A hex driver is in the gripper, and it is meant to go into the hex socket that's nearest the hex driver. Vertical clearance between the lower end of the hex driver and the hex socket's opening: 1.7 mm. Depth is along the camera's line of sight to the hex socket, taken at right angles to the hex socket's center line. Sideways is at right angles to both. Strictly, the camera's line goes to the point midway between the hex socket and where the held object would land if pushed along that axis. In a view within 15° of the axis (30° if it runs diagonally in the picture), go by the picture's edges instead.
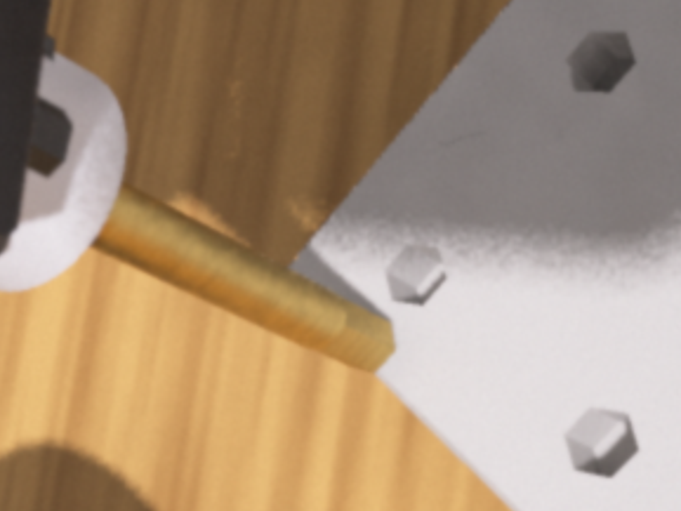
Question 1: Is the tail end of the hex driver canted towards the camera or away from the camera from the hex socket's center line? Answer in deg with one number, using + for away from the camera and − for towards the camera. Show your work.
If it were straight, the hex driver would be seen about 31° from end-on
It's seen about 35° from end-on
Its tail end leans 35 - 31 = 4° away from the camera, so its tip points towards the camera
=> 4
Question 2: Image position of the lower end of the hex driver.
(372, 346)
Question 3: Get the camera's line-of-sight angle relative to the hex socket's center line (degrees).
31°
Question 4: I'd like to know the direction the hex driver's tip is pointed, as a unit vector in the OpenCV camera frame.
[0.69, 0.26, 0.68]
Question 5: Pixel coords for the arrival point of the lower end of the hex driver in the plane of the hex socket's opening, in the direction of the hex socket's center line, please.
(380, 350)
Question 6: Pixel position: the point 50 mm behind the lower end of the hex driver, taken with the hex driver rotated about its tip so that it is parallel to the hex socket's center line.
(64, 197)
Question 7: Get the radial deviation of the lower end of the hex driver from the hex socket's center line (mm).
8.3 mm
